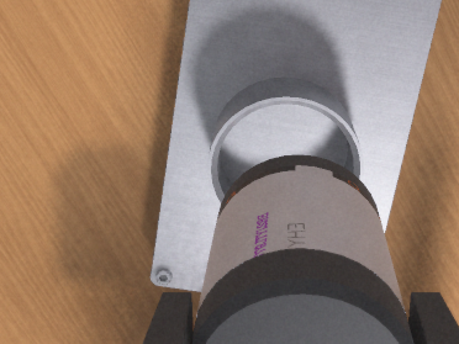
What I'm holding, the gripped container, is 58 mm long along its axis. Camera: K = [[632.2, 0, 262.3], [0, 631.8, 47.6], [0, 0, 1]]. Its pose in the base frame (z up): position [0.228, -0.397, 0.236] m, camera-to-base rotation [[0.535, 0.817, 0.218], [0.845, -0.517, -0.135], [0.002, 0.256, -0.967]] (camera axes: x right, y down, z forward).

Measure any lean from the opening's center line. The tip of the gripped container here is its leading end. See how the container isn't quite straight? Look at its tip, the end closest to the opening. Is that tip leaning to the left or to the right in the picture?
Right

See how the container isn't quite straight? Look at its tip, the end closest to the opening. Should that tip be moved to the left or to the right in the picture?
Left

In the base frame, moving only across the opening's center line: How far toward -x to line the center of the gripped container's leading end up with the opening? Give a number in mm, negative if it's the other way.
-1.7

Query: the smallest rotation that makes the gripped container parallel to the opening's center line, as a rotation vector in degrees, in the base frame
[-2, 1, 0]

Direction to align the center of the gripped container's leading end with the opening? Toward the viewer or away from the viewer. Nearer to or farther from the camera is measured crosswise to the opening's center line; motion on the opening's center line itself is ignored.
Away

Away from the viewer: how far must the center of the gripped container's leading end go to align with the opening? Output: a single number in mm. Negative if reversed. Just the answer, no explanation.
3.0

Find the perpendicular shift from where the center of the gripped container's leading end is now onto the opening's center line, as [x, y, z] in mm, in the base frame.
[1.7, -3.3, 0.0]
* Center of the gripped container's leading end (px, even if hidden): (298,226)
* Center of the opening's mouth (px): (285,171)
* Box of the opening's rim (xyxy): [216, 106, 354, 232]
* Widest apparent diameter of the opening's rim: 138 px
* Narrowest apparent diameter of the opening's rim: 125 px
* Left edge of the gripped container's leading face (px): (225,230)
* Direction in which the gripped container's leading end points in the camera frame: [0.04, -0.26, 0.97]
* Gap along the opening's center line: 41.5 mm
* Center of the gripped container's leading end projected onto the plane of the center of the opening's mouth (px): (291,162)
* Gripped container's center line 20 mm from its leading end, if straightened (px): (302,268)
